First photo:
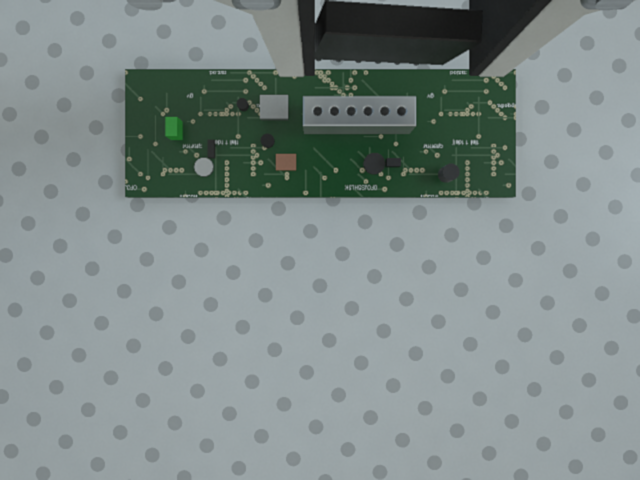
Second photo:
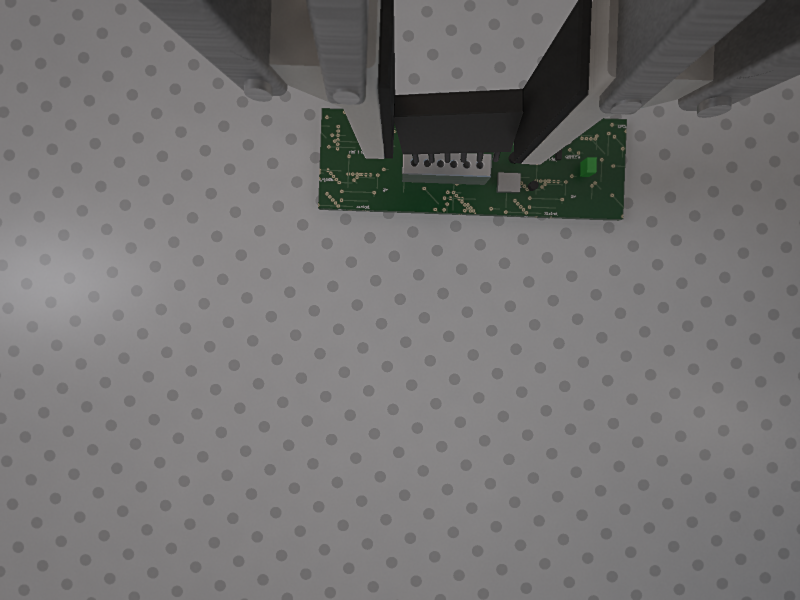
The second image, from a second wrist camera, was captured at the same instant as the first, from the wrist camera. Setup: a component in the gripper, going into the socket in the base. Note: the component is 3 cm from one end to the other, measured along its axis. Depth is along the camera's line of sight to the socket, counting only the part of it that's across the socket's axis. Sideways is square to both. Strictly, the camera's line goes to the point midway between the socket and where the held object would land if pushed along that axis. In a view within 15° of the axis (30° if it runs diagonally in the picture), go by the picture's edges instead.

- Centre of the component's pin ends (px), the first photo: [368, 59]
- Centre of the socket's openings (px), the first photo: [359, 110]
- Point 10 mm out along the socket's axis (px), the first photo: [362, 101]
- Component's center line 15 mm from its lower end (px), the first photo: [384, 43]
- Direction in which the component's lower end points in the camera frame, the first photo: [-0.14, -0.13, 0.98]
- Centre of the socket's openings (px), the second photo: [447, 163]
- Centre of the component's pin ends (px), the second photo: [455, 160]
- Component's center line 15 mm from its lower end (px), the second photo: [456, 135]
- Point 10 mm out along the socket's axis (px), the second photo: [450, 154]
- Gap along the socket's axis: 23.3 mm
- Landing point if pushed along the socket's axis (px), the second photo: [446, 181]
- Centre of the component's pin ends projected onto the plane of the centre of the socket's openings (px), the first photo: [360, 88]
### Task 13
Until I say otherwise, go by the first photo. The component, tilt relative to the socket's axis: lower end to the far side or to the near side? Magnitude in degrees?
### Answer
5 degrees to the far side
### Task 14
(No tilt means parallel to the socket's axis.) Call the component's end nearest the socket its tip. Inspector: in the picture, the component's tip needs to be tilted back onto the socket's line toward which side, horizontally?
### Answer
Right
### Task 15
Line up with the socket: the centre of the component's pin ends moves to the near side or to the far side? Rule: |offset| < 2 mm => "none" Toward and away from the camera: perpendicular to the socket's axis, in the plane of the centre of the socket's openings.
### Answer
Near side
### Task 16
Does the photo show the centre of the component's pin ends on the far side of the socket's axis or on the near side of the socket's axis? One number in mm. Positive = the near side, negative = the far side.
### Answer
-6.5
